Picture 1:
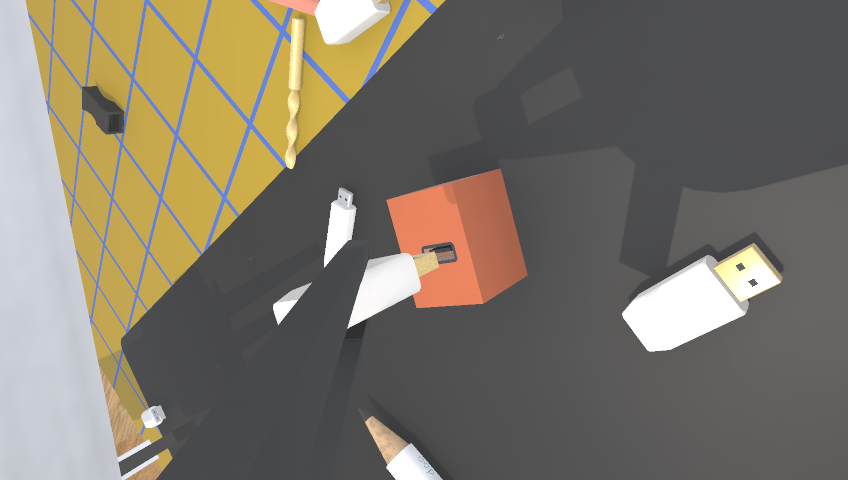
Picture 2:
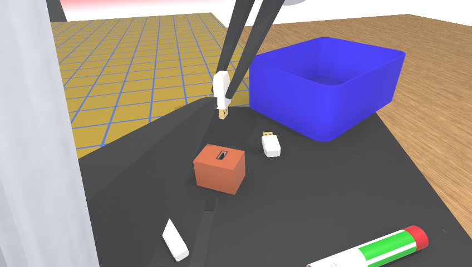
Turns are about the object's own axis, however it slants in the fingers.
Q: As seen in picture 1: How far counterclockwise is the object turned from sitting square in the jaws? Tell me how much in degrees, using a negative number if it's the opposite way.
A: 23

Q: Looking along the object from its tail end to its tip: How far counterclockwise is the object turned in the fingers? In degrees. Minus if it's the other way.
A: 23

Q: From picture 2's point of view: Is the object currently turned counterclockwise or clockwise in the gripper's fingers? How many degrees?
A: Counterclockwise, 23°
